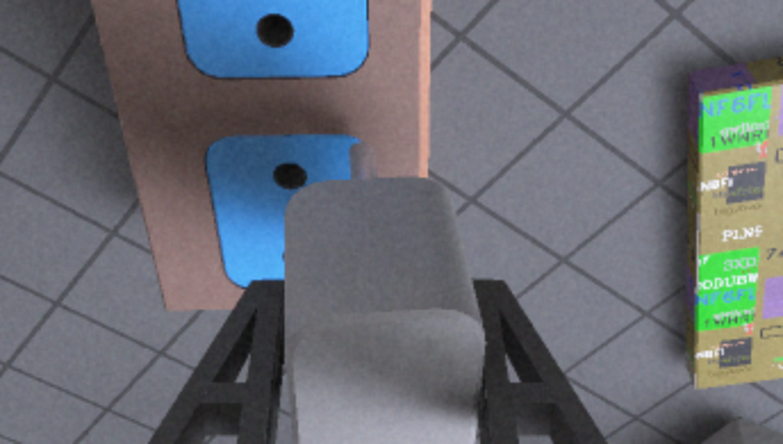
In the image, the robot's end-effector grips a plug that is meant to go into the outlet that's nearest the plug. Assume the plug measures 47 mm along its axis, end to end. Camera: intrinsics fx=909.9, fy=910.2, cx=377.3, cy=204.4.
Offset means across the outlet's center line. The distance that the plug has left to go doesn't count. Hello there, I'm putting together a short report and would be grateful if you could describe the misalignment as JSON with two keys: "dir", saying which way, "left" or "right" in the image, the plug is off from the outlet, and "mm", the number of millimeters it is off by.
{"dir": "right", "mm": 11.6}
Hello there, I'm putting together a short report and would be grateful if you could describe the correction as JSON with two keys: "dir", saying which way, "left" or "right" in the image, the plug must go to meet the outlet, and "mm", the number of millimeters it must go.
{"dir": "left", "mm": 11.6}
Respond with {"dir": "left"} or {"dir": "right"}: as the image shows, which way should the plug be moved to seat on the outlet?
{"dir": "left"}
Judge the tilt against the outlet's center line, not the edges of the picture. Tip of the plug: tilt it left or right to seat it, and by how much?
Right by 4.7°
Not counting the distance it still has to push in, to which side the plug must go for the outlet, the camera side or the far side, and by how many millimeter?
To the far side, 9.2 mm.
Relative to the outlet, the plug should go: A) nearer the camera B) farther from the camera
B
